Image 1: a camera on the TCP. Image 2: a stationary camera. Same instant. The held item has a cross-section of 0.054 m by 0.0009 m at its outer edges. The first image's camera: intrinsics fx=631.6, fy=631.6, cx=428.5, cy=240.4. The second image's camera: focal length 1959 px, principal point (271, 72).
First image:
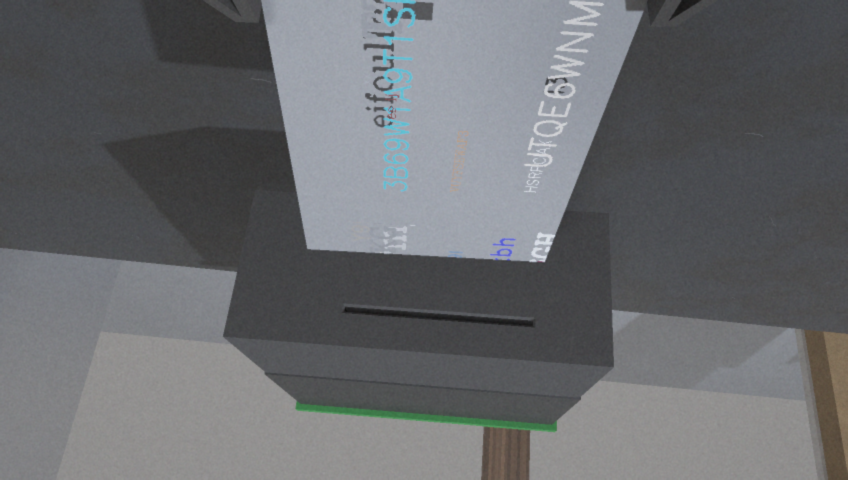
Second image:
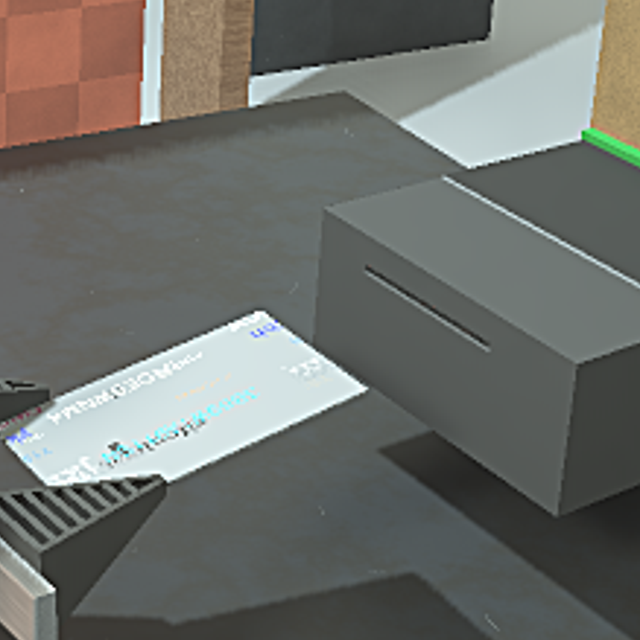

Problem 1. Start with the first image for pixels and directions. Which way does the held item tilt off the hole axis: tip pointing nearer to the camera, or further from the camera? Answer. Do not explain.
Nearer
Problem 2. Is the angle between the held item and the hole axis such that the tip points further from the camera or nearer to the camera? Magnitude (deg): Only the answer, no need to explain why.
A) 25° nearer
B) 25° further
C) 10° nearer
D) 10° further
C
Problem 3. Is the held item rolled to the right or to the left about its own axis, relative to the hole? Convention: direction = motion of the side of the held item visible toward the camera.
Right
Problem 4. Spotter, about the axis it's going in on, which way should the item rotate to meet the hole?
Clockwise
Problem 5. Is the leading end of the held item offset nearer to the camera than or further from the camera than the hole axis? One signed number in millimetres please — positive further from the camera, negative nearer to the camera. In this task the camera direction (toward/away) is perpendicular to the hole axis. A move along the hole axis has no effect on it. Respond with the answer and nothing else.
2
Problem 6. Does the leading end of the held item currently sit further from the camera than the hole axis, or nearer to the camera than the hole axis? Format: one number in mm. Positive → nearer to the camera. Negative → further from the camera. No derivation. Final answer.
-2
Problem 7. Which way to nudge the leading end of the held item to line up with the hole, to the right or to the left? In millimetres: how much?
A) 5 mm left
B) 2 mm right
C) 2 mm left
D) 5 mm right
B
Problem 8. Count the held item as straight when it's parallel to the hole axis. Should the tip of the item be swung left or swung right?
It should be swung right.
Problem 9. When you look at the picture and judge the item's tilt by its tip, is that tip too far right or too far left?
The tip is too far left.
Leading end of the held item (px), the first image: (426, 254)
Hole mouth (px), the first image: (438, 315)
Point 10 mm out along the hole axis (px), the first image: (437, 304)
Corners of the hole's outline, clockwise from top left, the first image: (347, 306), (530, 319), (530, 324), (346, 311)
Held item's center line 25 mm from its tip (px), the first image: (433, 185)
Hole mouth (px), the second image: (424, 306)
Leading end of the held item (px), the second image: (312, 349)
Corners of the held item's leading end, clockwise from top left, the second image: (264, 312), (365, 386), (365, 389), (264, 314)
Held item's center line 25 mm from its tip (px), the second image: (236, 383)
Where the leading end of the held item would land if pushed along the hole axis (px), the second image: (429, 313)
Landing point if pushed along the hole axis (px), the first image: (429, 310)
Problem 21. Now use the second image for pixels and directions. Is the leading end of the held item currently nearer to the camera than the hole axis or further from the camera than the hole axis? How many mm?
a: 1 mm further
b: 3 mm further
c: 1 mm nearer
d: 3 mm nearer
c
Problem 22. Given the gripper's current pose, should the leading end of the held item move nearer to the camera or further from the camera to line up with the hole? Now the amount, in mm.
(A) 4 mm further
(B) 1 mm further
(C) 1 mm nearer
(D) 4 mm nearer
B
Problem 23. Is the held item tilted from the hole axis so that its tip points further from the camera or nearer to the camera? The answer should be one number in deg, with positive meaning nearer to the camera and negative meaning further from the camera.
9
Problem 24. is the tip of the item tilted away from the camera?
no
